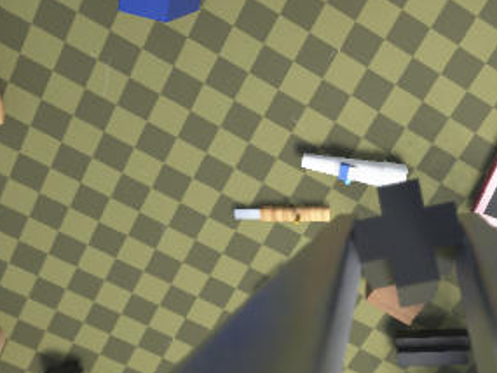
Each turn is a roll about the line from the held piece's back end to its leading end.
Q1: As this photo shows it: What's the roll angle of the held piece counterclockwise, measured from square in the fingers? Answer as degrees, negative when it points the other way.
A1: 11
